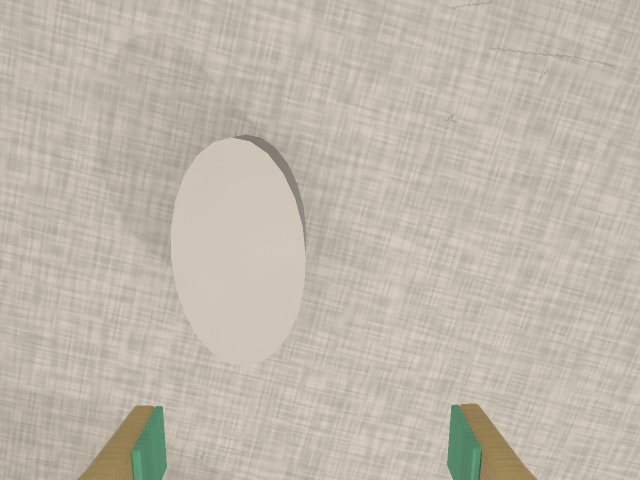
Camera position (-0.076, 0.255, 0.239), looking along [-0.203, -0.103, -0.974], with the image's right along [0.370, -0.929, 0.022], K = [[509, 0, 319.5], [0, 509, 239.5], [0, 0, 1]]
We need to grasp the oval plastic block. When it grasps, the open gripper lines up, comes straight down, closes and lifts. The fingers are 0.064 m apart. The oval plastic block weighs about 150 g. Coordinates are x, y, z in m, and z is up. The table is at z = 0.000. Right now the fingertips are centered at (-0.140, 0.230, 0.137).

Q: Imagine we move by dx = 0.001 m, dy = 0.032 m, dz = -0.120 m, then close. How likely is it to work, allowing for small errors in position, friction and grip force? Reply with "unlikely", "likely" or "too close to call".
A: likely

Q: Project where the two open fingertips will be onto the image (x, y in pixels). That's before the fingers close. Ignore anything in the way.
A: (171, 249) and (314, 249)

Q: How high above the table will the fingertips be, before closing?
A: 0.017 m

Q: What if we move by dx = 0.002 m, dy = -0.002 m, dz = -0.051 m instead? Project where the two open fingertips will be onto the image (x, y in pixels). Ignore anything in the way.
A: (215, 338) and (413, 337)
